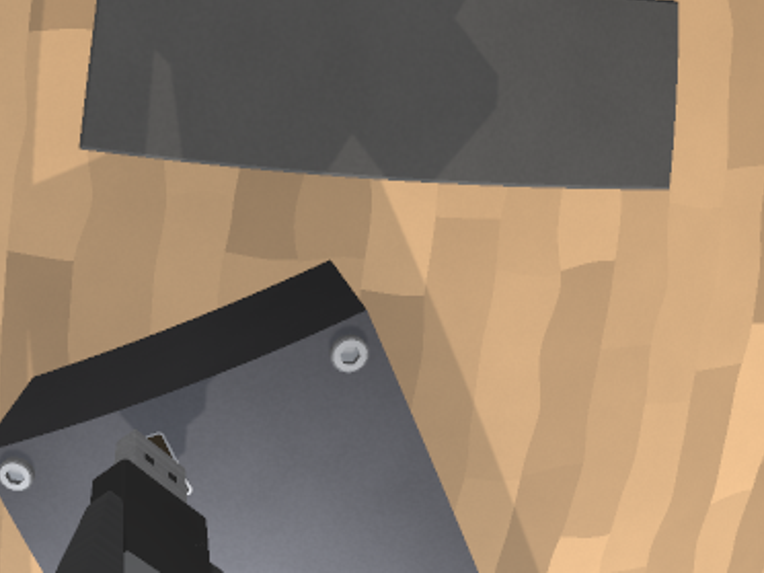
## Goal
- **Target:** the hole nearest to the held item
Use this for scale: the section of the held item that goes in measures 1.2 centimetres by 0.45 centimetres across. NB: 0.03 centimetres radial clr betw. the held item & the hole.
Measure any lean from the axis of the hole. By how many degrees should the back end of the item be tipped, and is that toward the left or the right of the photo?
6°, toward the left.
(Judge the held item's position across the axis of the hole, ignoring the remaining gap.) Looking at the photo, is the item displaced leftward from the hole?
Yes
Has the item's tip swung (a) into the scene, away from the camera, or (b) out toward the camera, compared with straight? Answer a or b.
b
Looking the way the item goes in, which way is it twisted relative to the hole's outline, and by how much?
Counterclockwise, 19°
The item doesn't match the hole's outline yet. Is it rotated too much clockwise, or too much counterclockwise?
It's rotated too much counterclockwise.
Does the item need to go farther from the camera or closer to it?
Farther from the camera, by 4 mm.
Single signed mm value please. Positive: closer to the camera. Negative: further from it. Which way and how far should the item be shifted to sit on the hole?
-4
